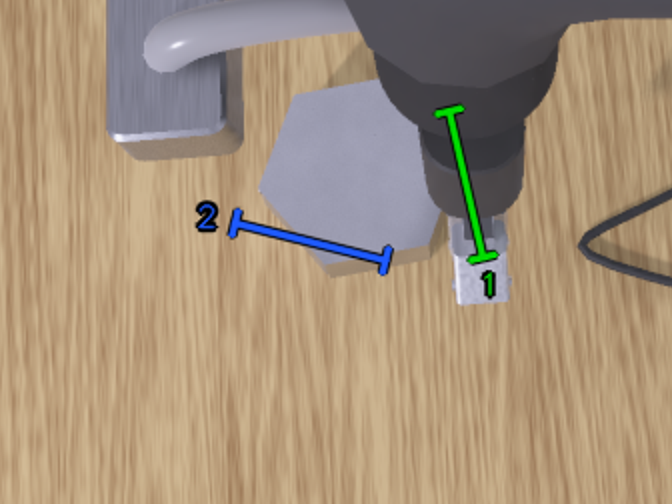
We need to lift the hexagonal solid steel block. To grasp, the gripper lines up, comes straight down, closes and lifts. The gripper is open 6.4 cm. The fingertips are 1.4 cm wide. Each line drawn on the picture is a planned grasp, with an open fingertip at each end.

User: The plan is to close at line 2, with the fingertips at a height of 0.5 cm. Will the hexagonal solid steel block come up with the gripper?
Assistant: No
